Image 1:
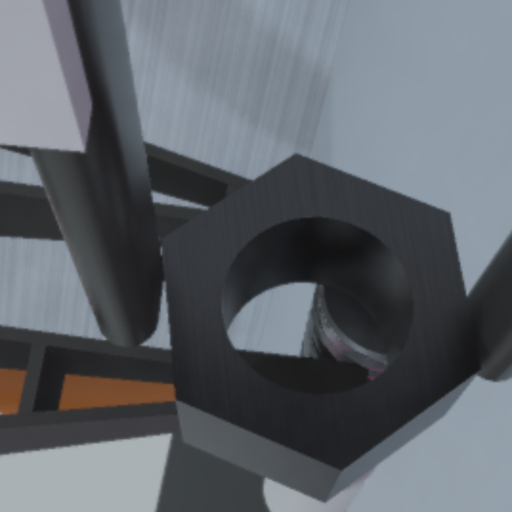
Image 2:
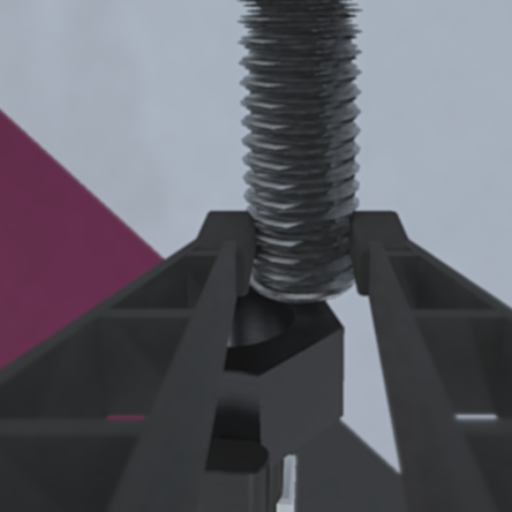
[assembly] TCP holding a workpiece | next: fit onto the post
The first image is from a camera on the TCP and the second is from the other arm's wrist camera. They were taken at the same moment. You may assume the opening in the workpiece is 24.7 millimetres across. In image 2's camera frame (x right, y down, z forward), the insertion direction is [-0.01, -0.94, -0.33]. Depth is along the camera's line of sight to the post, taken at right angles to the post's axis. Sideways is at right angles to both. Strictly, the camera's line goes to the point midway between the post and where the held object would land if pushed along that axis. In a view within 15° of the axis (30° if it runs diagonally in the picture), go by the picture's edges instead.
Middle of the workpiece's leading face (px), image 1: (304, 358)
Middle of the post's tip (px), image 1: (393, 290)
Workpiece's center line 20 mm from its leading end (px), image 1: (317, 304)
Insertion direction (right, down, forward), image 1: [-0.01, 0.30, 0.95]
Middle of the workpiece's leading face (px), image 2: (233, 313)
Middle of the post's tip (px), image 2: (302, 278)
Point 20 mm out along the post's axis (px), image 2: (303, 359)
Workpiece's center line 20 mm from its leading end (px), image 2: (238, 399)
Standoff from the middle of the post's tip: 1.3 mm
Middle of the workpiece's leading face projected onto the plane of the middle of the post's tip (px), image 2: (233, 307)
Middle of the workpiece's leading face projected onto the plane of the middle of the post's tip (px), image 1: (304, 361)
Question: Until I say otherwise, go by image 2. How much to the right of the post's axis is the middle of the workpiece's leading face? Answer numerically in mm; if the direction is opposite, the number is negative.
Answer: -14.3
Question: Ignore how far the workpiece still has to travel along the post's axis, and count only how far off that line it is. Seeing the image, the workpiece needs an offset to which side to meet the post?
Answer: The right
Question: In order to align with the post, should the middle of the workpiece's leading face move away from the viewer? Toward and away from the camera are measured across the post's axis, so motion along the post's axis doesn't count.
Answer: Yes
